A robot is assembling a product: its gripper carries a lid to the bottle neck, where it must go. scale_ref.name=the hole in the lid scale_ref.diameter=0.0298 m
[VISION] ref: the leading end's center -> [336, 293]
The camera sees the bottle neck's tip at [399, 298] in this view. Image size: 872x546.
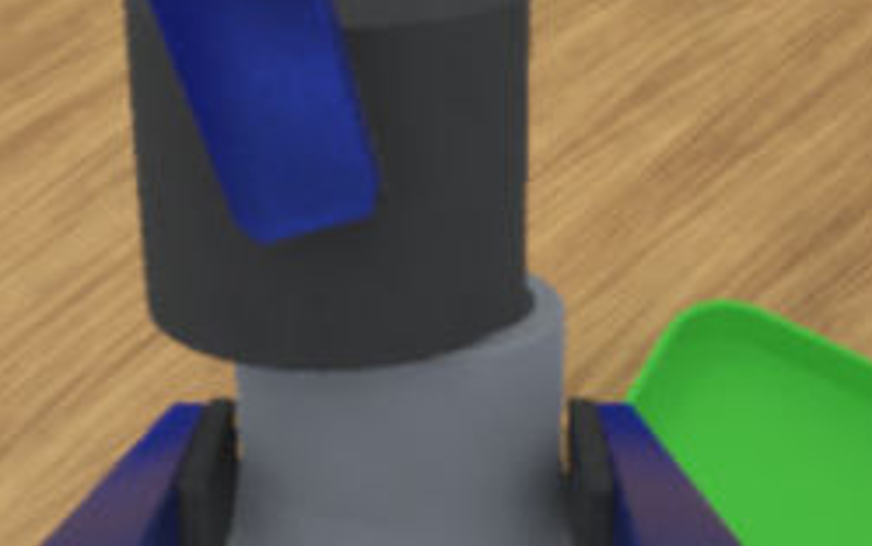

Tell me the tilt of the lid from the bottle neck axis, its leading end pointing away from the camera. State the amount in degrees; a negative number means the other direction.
+3.4
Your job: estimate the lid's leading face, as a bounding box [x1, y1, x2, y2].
[147, 229, 525, 372]
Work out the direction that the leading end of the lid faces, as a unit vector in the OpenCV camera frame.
[0.00, 0.88, 0.47]
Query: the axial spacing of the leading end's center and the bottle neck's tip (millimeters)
1.1
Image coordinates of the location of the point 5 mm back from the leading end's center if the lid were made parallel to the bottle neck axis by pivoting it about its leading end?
[334, 237]
